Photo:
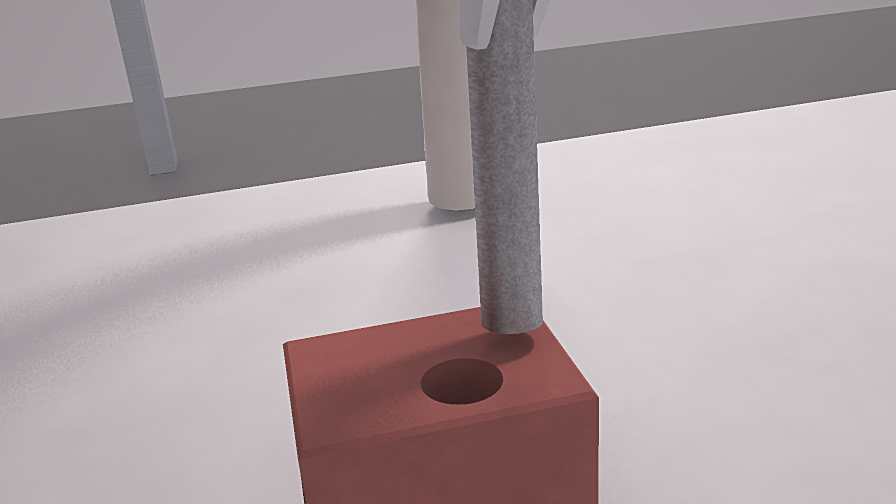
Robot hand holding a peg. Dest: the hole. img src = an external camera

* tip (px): (512, 322)
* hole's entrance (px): (461, 380)
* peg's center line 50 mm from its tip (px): (505, 173)
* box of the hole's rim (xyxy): [420, 358, 503, 404]
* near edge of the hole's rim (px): (461, 404)
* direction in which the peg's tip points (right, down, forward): [0.06, 0.96, 0.29]
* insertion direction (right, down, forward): [0.07, 0.90, 0.42]
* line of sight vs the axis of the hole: 57°
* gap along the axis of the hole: 7 mm
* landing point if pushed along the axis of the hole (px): (512, 340)
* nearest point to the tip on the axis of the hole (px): (460, 361)
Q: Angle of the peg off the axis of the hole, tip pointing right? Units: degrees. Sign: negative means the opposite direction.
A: 0
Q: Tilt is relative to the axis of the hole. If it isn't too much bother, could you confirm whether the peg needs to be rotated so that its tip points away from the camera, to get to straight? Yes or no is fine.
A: Yes
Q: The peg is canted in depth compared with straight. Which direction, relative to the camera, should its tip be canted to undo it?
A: Away from the camera
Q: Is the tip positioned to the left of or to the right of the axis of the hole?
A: right
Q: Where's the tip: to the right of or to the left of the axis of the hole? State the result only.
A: right
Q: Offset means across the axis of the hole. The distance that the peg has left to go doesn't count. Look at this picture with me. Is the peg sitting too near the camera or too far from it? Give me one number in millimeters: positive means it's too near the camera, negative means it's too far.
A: -22 mm
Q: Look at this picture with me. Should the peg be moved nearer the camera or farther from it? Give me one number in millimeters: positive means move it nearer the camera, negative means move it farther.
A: +22 mm
